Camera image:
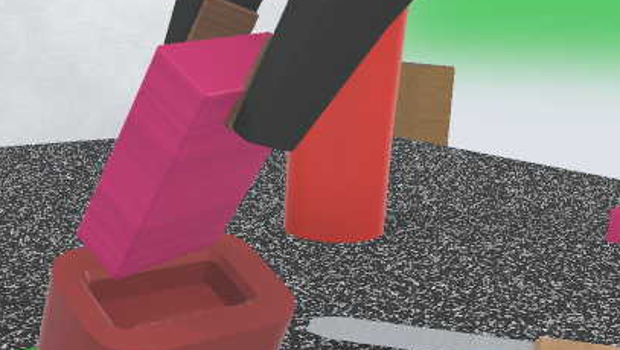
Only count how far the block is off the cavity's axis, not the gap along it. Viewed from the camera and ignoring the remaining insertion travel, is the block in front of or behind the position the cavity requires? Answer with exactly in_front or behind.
behind
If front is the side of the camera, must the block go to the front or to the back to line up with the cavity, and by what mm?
To the front, 8 mm.
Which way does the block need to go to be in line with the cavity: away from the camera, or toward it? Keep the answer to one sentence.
It needs to go toward the camera.
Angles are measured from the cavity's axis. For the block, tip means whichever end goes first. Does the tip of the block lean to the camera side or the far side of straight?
It leans to the far side, by 5°.
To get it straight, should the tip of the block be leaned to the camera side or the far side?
Lean it 5° to the camera side.
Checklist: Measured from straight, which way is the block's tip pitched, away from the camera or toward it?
The tip is pitched 5° away from the camera.
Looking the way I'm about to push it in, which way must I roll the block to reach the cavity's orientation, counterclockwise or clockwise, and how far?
Clockwise, 13°.
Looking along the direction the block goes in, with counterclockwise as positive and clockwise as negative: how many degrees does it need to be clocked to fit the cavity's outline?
-13°
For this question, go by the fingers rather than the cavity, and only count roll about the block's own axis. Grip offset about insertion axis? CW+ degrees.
-14°
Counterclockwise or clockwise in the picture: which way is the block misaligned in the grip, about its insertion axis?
counterclockwise
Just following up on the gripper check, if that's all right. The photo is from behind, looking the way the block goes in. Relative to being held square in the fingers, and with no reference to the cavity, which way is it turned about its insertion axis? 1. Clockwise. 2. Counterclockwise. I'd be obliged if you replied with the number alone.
2
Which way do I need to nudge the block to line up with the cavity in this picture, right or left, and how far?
Right, 9 mm
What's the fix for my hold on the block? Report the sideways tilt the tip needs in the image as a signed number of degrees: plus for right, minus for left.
10°
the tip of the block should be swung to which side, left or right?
right
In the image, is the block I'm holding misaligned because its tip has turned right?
No
